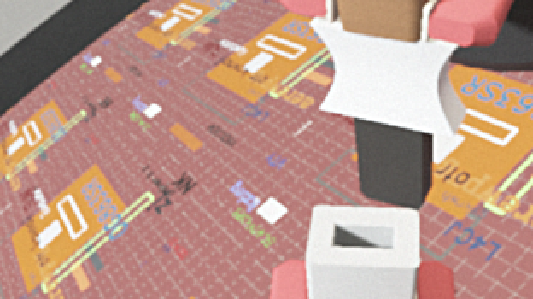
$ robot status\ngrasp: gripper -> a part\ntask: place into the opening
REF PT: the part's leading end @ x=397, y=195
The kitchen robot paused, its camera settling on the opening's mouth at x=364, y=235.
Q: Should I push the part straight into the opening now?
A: Not yet. Swing the part's back end 4° right, pivoting on its tip. Twist it 21° counterclockwise, as seen from its back end. Move the part 5.0 mm left and 2.7 mm farther from the camera. Then guide it straight in.

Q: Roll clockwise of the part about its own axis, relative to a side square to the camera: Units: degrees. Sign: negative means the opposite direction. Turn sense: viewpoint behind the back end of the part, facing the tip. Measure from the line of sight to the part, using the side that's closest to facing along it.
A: 23

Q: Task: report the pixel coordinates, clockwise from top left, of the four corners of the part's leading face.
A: x=377, y=180, x=427, y=193, x=418, y=211, x=366, y=198

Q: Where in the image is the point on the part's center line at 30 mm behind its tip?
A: x=389, y=16

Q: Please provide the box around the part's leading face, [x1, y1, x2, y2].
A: [366, 180, 427, 211]

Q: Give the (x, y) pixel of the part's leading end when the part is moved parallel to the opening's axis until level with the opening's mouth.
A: x=393, y=248

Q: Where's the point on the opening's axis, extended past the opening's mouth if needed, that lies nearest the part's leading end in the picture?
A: x=364, y=182
